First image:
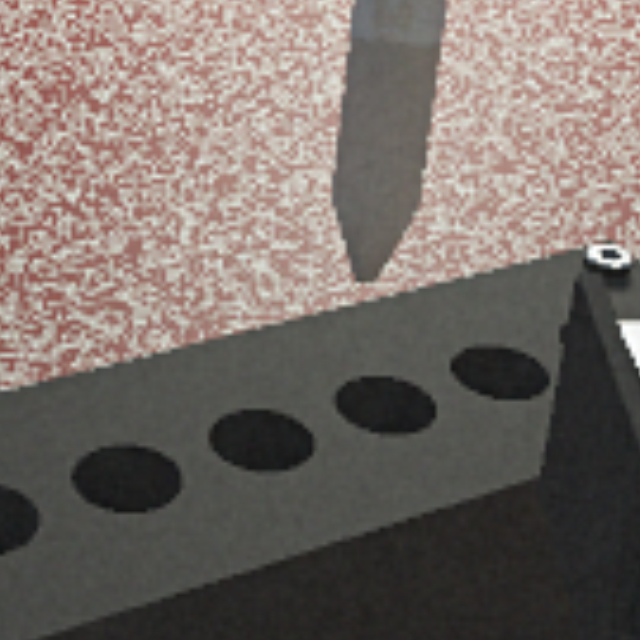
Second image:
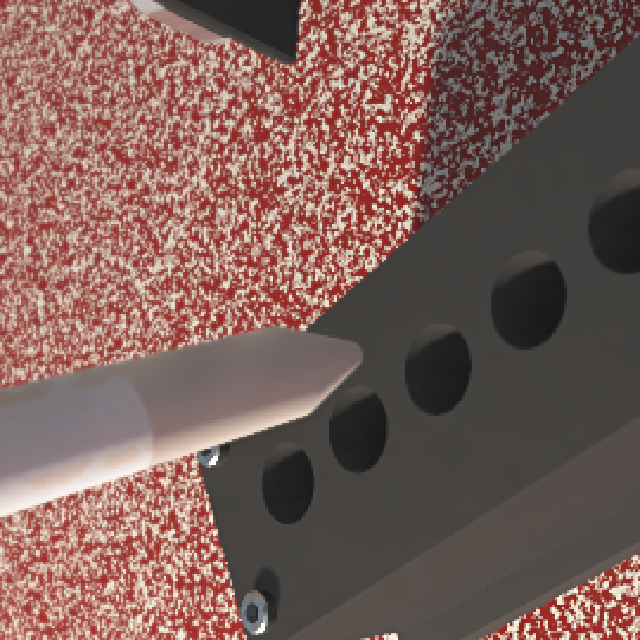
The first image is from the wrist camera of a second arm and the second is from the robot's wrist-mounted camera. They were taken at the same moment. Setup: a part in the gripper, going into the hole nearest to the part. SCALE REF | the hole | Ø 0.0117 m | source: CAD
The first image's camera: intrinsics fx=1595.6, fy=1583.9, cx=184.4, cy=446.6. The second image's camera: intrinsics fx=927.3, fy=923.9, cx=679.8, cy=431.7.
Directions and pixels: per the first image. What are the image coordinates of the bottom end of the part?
[365, 281]
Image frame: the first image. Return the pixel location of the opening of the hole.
[385, 404]
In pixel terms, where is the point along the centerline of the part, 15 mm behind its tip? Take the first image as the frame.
[382, 140]
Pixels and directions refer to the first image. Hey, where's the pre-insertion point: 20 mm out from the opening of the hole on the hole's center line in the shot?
[412, 252]
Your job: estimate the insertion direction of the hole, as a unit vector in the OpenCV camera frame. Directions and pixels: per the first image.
[-0.07, 0.80, 0.60]
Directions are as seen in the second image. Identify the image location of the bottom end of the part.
[355, 352]
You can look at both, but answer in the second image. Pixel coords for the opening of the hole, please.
[437, 369]
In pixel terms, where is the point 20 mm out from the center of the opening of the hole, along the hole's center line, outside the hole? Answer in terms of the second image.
[298, 352]
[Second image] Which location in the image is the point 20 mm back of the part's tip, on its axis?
[178, 402]
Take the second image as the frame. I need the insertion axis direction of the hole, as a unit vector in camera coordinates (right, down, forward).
[0.52, 0.03, 0.85]
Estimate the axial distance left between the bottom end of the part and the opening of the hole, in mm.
16.3
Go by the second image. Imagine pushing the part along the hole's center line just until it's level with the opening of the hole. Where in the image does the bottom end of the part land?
[463, 366]
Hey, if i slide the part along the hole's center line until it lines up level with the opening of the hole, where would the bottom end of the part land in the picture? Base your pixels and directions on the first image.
[346, 404]
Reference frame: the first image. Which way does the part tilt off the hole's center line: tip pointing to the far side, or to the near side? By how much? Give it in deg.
19 deg to the near side
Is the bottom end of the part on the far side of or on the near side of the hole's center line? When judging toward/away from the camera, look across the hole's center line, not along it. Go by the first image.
Near side
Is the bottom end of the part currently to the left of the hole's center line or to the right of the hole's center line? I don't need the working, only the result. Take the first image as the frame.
Left
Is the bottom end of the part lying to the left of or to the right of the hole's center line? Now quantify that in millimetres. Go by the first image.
4.4 mm left
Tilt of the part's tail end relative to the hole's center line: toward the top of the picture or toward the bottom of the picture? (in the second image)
Down
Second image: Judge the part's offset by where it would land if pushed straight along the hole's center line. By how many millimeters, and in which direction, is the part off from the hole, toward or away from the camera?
4.5 mm toward the camera
